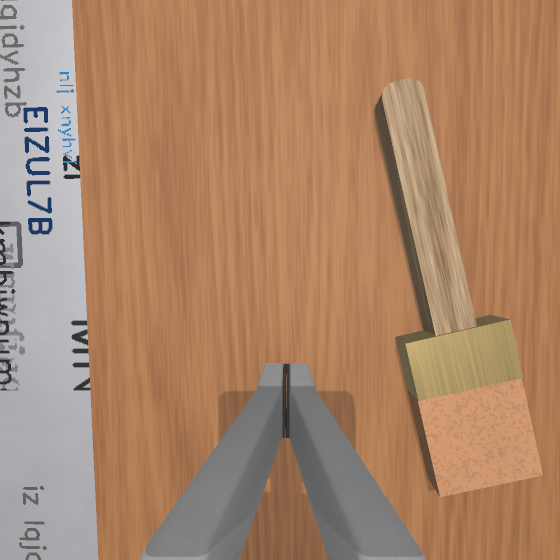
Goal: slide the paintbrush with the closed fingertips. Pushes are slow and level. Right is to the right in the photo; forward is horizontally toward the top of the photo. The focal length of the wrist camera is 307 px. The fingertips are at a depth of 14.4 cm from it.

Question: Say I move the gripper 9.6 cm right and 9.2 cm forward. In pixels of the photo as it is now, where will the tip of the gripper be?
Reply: [500, 186]

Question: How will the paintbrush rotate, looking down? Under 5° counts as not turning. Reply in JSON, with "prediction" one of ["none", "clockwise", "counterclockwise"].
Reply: {"prediction": "clockwise"}
